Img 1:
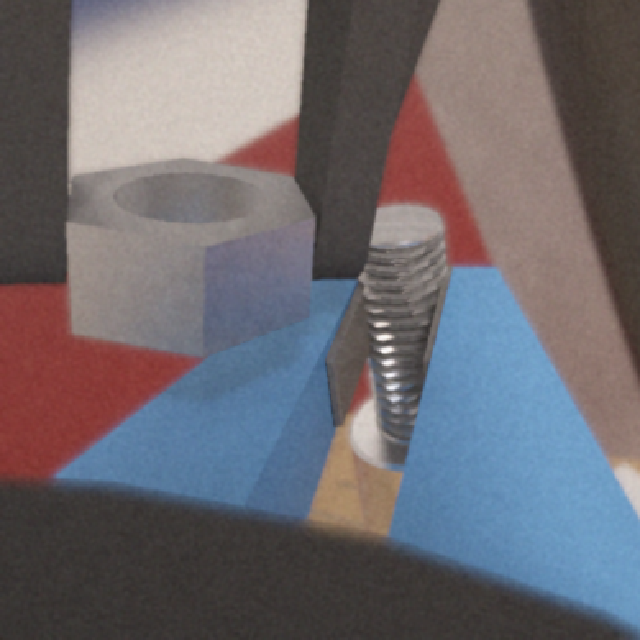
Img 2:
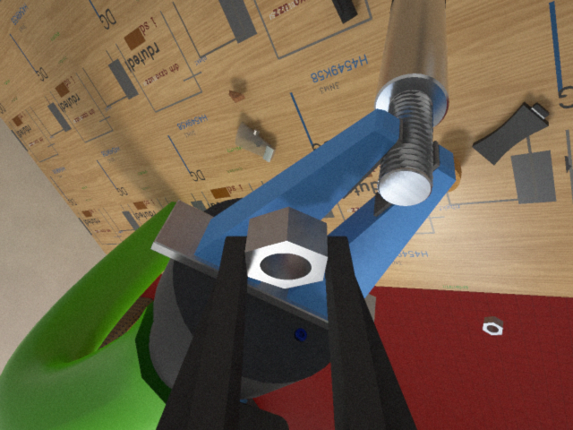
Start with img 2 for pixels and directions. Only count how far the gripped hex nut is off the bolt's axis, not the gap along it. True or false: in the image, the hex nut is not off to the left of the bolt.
False
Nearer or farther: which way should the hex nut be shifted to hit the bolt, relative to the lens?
Nearer
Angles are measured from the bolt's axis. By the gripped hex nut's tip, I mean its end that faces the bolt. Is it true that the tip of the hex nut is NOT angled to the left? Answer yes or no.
no
